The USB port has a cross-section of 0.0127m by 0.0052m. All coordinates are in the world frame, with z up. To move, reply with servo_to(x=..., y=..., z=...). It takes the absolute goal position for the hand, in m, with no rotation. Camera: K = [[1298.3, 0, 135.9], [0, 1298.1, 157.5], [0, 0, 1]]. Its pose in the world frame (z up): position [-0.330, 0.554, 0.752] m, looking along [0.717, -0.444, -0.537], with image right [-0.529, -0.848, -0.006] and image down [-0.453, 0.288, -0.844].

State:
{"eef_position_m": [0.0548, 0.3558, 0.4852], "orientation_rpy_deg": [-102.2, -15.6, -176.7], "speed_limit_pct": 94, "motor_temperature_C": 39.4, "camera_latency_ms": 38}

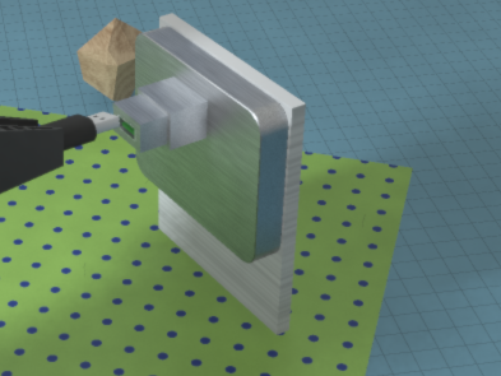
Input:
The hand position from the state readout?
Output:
[0.0548, 0.3558, 0.4852]
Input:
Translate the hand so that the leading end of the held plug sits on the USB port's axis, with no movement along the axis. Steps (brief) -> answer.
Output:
Now at [0.0548, 0.3558, 0.4852]
Move by [-0.0001, 0.0000, -0.0062]
x: 0.0548 - 0.0001 = 0.0547
y: 0.3558 + 0.0000 = 0.3558
z: 0.4852 - 0.0062 = 0.4790
Final answer: servo_to(x=0.0547, y=0.3558, z=0.4790)
